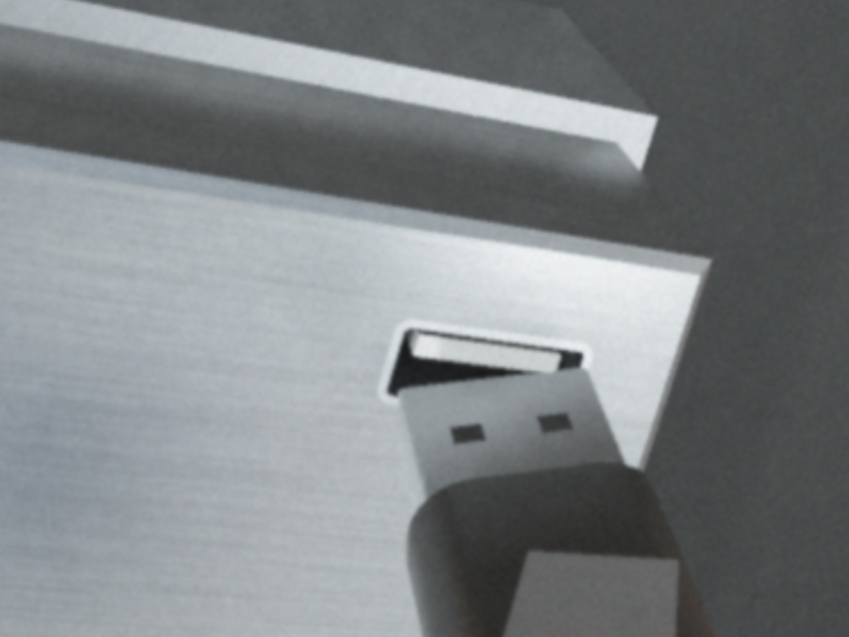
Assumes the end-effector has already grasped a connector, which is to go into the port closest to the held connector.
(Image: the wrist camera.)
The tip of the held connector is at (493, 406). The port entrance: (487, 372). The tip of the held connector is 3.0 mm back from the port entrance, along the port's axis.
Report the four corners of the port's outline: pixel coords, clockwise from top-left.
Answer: (404, 325), (587, 350), (566, 418), (383, 395)

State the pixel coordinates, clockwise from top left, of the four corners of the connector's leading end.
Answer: (397, 387), (587, 365), (584, 424), (397, 448)

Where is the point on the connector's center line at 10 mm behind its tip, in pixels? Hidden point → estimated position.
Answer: (524, 502)

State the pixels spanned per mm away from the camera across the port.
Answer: 13.4

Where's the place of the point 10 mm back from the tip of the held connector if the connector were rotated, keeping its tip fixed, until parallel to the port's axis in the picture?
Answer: (530, 486)

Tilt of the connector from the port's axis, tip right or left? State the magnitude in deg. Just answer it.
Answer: Right, 4°

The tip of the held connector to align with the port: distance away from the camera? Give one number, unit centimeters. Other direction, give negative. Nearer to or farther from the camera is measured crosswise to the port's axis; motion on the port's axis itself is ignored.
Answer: -0.07

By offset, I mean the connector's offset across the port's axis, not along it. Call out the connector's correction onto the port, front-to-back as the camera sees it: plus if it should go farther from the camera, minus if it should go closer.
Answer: -0.7 mm

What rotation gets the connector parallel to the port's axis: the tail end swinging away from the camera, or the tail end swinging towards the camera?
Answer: Towards

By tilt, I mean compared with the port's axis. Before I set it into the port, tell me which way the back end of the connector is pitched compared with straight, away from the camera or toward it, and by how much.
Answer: Away from the camera by 5°

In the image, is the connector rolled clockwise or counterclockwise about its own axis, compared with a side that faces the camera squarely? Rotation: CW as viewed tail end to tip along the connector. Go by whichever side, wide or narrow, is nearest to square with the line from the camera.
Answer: Clockwise

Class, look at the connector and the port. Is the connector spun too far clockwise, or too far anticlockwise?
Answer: anticlockwise

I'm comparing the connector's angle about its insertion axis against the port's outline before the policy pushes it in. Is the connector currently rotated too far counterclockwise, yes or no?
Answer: Yes.

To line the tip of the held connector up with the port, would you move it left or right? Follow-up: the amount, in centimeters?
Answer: Right, 0.05 cm

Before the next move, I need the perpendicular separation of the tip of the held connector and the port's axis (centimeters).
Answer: 0.08 cm
